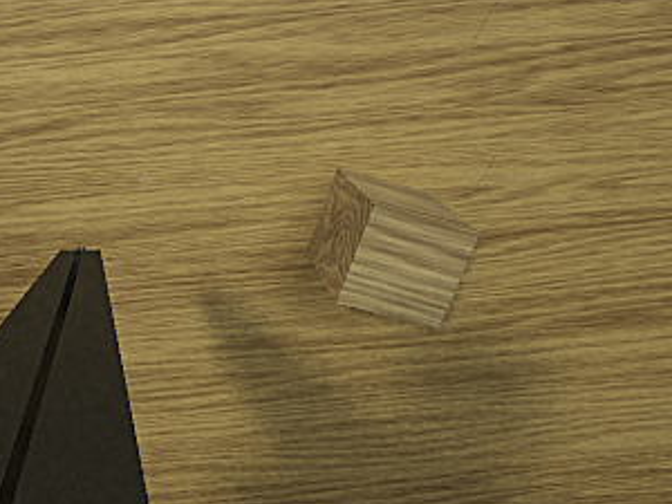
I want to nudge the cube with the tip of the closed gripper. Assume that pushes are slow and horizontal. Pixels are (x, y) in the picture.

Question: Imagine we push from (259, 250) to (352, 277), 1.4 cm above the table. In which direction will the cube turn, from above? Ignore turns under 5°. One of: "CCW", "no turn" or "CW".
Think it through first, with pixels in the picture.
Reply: In the picture, it goes mostly right.
The center of mass is at (384, 242). Projected to the push's height, it's at (381, 239).
The push's line passes below the center of mass.
Pushing right, below the center of mass, turns it counterclockwise.
Answer: CCW
